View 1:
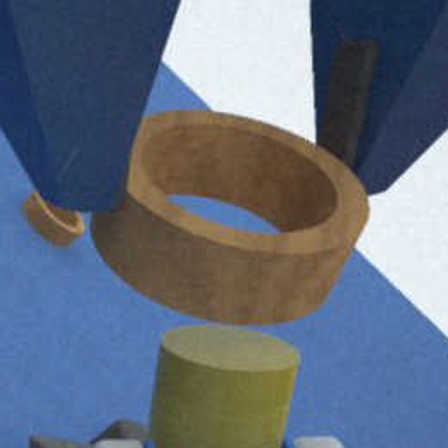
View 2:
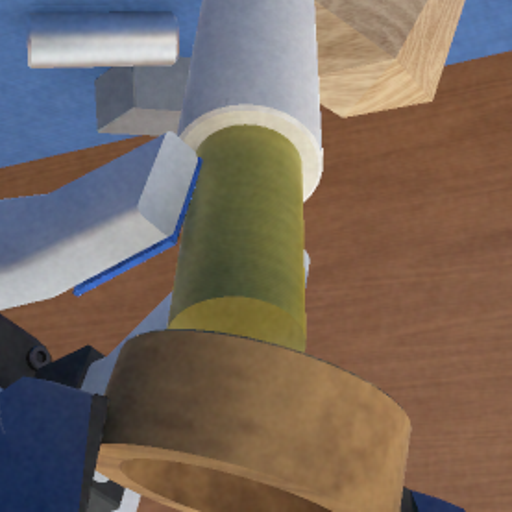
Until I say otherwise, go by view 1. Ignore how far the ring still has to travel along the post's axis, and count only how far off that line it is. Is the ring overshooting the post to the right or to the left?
left
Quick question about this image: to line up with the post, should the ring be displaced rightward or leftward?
It should be displaced rightward.
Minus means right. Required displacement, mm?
-4.1 mm
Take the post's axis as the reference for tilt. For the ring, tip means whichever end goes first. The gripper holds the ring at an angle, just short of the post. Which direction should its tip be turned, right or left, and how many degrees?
Right, 11 degrees
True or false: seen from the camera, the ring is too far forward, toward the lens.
False
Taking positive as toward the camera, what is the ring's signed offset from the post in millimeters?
-5.4 mm
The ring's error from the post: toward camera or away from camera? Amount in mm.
Away from camera, 5.4 mm.
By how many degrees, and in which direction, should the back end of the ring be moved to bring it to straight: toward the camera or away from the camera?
19°, away from the camera
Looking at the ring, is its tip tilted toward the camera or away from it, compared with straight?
away
